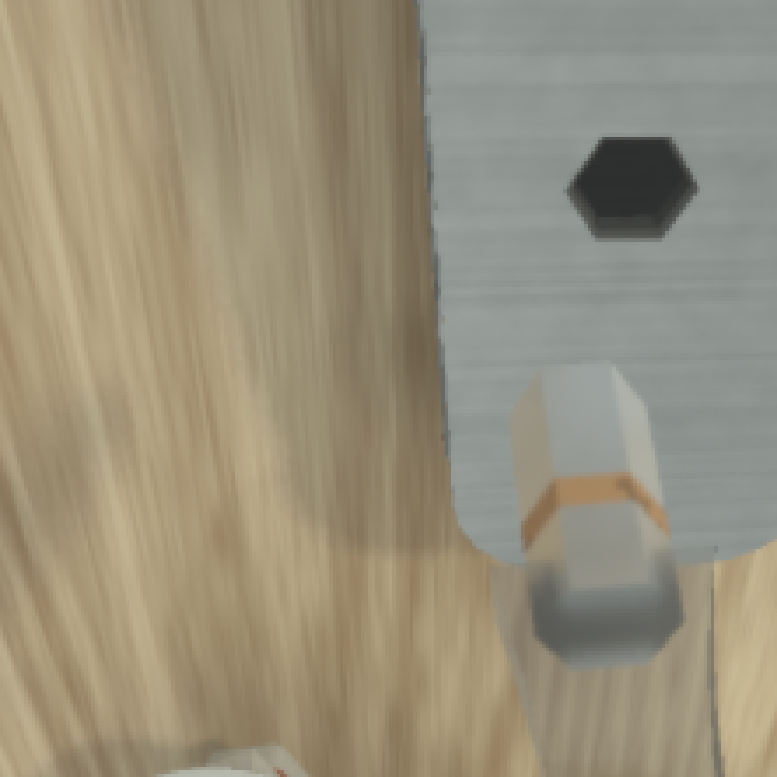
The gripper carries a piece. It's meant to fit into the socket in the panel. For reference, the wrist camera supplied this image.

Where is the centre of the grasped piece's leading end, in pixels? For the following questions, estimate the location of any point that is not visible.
(576,406)
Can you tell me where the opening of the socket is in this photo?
(632,189)
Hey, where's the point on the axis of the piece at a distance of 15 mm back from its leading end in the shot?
(606,605)
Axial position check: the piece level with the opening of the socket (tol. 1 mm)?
no
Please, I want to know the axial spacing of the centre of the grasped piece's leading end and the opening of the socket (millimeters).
24 mm
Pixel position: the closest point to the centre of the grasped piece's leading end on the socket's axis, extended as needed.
(682,441)
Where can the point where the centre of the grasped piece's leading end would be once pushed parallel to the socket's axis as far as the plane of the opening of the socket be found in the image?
(537,150)
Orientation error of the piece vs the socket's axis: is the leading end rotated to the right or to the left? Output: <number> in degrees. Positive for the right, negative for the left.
0
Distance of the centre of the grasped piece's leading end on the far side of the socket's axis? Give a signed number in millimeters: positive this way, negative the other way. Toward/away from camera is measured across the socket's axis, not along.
-4
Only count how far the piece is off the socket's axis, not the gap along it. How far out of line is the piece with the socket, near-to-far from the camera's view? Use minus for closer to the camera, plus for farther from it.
-4 mm
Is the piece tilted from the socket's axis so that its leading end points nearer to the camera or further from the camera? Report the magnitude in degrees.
0°
